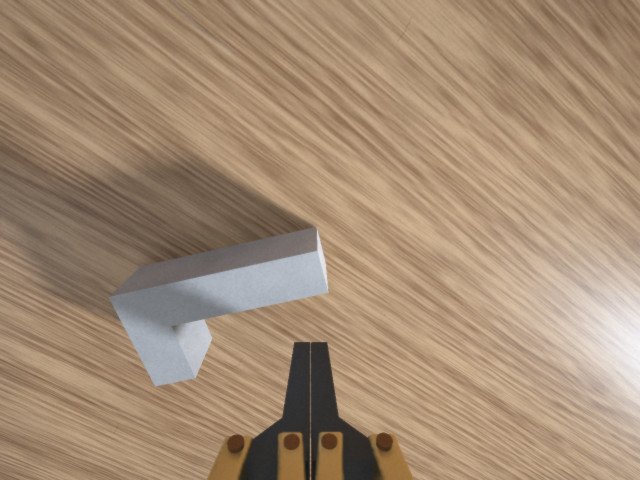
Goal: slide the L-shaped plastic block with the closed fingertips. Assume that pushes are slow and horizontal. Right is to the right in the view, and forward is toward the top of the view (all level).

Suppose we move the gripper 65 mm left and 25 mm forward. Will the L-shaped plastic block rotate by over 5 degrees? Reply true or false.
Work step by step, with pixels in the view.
The push goes from (310, 357) to (138, 305).
In the view, it goes mostly left.
The center of mass is at (213, 293). Projected to the push's height, it's at (209, 300).
The push's line passes below the center of mass.
Pushing left, below the center of mass, turns it clockwise.
Answer: true

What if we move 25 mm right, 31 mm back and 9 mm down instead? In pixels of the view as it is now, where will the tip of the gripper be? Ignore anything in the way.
(365, 396)

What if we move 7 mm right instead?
(327, 357)

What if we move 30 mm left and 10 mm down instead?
(240, 342)
